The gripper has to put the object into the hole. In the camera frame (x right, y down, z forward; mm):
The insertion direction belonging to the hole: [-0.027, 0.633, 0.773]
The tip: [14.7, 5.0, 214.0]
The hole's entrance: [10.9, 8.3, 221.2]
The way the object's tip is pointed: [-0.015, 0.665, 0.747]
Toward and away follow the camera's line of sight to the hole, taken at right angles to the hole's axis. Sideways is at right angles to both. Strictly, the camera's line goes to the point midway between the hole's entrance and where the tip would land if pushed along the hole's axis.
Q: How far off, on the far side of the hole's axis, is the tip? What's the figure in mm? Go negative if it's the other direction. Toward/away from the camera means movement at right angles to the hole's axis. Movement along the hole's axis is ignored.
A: -1.5

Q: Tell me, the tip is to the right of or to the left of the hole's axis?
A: Right

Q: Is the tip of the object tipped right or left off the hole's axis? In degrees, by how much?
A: 1° right

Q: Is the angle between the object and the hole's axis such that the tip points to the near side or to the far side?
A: Near side
